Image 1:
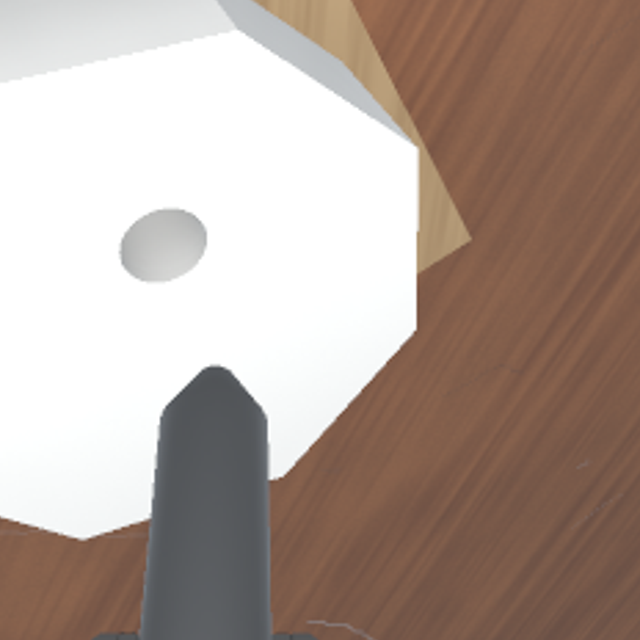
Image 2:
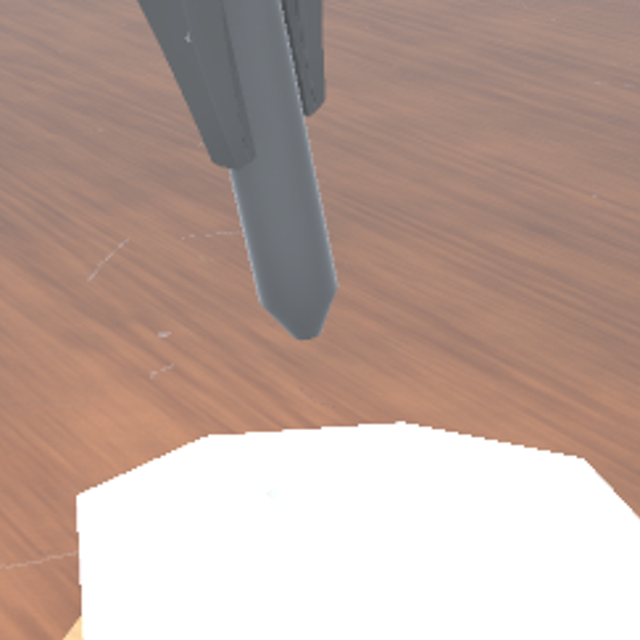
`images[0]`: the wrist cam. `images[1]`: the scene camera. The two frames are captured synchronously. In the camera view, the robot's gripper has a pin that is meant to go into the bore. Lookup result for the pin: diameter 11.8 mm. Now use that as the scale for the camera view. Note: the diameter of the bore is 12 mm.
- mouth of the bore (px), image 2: [305, 493]
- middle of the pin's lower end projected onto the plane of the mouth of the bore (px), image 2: [307, 495]
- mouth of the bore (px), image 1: [163, 246]
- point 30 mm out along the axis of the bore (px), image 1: [230, 400]
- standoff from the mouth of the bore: 0.026 m

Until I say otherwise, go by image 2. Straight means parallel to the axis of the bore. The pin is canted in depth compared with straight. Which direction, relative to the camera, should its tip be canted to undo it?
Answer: Toward the camera

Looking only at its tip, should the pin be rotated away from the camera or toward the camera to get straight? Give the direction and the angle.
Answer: Toward the camera, 15°

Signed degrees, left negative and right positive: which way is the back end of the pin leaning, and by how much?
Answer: -10°

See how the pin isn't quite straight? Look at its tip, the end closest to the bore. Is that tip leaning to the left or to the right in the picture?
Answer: Right
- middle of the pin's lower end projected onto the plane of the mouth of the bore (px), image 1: [161, 251]
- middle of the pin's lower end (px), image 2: [307, 332]
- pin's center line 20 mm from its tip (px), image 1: [209, 524]
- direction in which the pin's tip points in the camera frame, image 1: [0.01, -0.56, 0.83]
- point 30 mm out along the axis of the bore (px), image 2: [304, 301]
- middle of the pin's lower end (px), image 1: [215, 379]

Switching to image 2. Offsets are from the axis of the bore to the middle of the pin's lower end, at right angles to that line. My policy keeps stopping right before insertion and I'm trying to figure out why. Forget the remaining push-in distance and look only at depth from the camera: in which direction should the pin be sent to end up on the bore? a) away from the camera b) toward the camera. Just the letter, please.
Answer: a
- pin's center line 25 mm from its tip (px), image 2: [274, 181]
